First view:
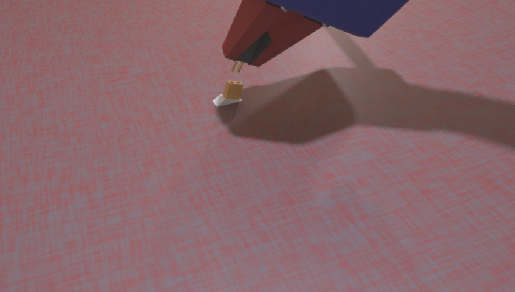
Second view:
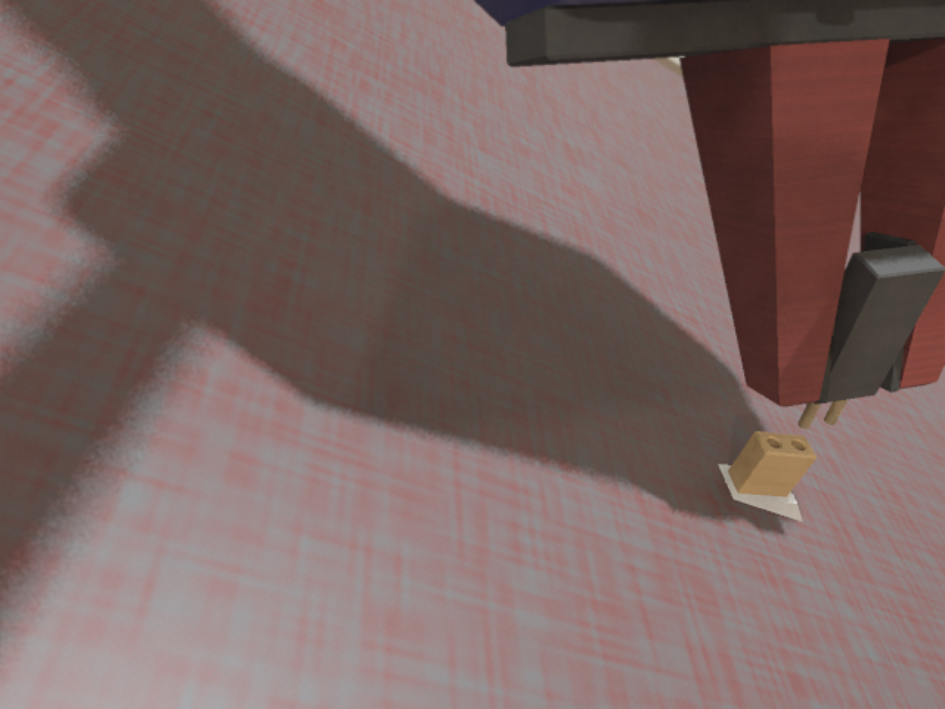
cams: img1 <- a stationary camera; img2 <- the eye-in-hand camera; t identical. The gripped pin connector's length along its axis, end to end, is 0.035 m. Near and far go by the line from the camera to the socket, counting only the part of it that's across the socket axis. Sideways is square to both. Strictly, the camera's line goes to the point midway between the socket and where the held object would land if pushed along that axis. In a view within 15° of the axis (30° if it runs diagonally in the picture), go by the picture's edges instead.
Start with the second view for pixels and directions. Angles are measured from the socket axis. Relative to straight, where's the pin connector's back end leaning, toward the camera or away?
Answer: It's leaning toward the camera.

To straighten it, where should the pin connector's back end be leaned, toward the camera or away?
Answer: It should be leaned away from the camera.

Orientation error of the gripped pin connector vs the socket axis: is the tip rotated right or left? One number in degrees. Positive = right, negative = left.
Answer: 7

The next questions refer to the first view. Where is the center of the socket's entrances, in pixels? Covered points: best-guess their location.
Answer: x=235, y=82

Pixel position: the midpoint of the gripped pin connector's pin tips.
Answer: x=234, y=71

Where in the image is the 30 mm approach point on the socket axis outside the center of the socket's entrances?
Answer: x=245, y=40

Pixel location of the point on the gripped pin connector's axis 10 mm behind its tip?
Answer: x=240, y=58

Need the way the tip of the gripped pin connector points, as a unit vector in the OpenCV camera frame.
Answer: [-0.41, 0.84, 0.35]

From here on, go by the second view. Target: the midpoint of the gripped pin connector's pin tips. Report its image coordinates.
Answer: x=816, y=422

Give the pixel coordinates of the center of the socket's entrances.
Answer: x=786, y=443

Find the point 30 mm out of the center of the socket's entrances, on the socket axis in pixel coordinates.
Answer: x=880, y=315

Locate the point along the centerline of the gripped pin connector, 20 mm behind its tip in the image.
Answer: x=860, y=337

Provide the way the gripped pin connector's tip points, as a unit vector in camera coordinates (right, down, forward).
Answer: [-0.03, 0.73, 0.68]

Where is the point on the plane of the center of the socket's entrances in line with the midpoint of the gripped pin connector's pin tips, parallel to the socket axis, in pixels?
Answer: x=796, y=449

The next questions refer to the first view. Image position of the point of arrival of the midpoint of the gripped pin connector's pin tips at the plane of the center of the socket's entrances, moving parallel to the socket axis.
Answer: x=232, y=81
